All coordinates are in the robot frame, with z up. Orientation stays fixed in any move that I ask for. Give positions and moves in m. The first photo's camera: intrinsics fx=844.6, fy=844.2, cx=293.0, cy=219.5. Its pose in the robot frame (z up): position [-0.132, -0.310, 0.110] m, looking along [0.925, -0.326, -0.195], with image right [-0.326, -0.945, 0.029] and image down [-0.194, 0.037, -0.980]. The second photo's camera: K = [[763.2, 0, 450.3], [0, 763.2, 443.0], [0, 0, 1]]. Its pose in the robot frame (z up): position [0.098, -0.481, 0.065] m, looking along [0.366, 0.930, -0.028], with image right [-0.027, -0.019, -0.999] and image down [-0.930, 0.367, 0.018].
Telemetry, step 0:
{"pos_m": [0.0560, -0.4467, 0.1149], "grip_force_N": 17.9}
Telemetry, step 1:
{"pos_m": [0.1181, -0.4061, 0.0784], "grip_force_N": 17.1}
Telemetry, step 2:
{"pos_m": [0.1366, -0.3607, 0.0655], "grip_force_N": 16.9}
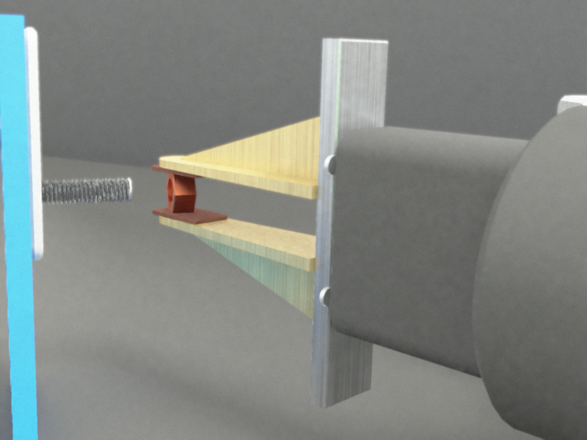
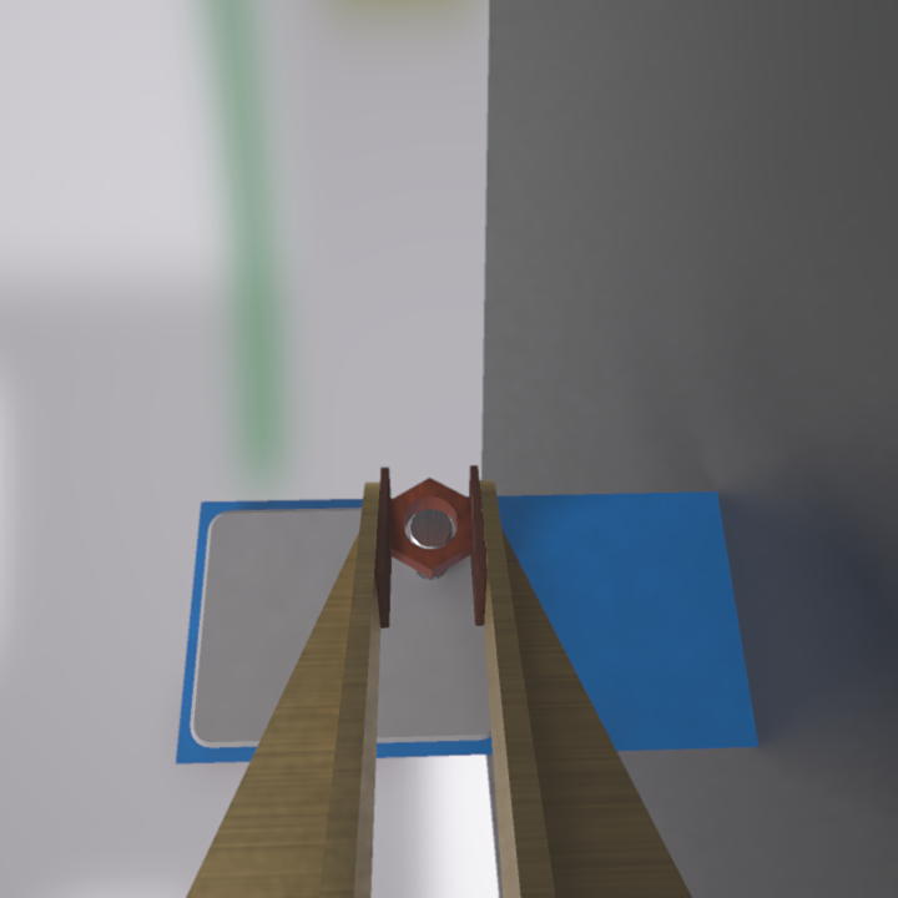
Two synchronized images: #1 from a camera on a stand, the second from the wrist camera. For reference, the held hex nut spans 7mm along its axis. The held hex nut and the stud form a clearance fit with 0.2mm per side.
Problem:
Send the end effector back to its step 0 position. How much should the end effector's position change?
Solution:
[-0.0806, -0.0860, 0.0494]
